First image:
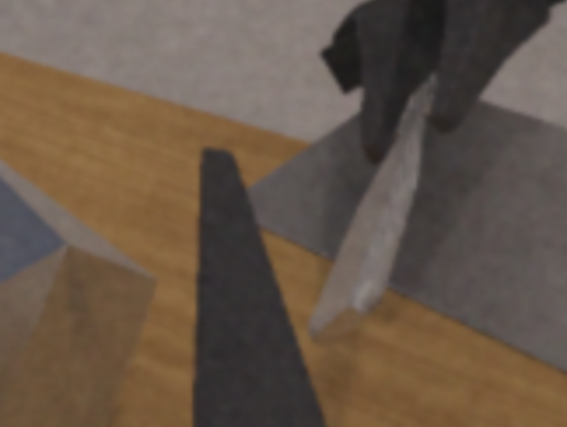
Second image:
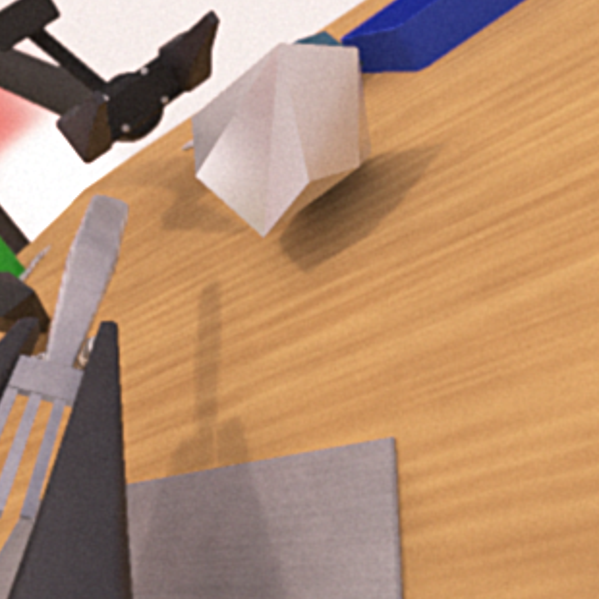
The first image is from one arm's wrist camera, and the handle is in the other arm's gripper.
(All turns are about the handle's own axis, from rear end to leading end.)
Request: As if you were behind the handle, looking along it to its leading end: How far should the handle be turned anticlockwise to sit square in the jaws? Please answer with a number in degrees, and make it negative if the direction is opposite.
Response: 17
